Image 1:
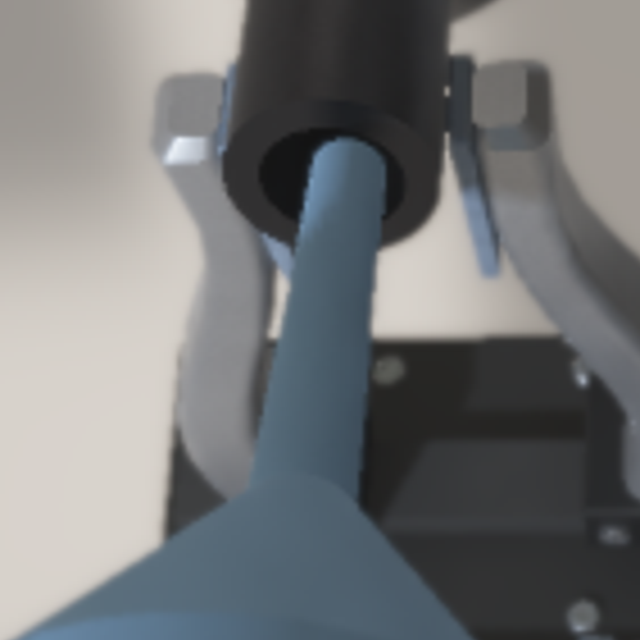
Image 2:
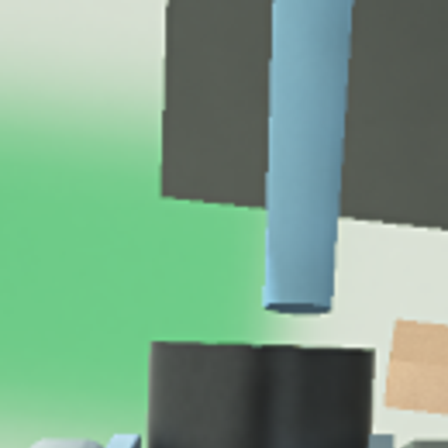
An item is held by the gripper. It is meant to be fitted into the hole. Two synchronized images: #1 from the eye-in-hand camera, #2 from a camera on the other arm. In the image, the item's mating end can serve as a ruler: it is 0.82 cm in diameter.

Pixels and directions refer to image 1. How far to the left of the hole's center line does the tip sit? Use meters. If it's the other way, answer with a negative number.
-0.0014

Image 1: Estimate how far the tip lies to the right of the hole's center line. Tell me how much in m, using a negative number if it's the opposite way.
0.0014

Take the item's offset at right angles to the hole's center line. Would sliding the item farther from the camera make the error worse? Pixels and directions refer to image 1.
No

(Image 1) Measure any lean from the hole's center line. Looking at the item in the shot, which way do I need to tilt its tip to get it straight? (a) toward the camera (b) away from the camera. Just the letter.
a

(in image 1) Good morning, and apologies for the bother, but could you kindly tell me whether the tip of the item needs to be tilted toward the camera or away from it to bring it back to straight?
Toward

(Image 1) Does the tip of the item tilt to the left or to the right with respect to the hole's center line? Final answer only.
right

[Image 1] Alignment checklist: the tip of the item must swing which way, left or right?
left

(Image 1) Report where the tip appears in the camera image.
(349, 169)

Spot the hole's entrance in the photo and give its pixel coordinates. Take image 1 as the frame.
(332, 181)

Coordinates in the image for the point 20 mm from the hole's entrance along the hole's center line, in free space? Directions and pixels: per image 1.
(315, 355)

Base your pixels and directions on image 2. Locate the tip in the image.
(298, 308)

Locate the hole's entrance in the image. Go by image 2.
(263, 344)

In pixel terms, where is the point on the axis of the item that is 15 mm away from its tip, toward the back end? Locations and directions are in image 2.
(305, 156)

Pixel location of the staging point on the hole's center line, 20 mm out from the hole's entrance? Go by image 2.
(270, 125)

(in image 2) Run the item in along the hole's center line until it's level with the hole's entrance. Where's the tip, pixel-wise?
(296, 345)

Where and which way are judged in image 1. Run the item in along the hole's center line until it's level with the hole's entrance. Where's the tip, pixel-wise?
(352, 140)
